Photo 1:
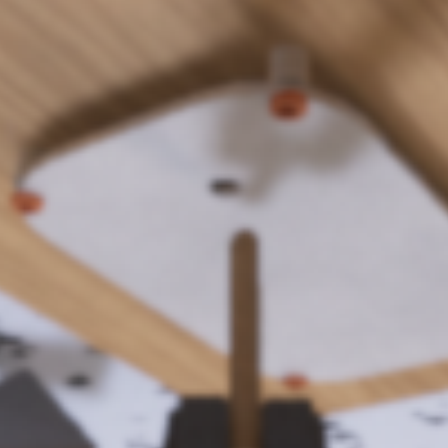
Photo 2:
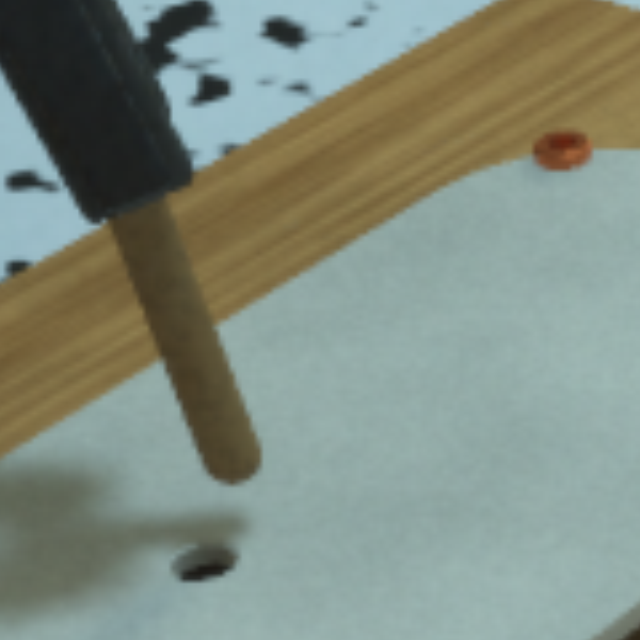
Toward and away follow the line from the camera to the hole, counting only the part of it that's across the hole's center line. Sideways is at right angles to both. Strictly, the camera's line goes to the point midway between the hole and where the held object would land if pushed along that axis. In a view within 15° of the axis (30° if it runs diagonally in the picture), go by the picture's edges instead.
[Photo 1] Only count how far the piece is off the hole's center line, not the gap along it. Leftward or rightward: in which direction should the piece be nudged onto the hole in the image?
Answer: Leftward
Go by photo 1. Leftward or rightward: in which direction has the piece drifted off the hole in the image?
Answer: Rightward
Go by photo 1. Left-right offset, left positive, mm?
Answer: -3.2 mm
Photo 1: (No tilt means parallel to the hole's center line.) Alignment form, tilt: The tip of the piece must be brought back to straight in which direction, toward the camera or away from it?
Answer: The tip must be brought back 7° toward the camera.
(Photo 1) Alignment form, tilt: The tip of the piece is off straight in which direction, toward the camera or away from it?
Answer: The tip is off straight by 7° away from the camera.
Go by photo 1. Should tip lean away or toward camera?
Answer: toward
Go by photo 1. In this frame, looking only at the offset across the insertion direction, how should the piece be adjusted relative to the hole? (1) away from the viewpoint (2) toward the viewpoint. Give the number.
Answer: 2
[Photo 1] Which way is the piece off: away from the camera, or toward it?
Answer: away
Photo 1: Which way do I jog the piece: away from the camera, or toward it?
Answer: toward
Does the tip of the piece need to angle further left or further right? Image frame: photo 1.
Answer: Further right
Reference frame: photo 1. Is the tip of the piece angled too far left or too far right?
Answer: Too far left
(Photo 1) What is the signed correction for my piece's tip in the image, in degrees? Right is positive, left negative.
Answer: 2°
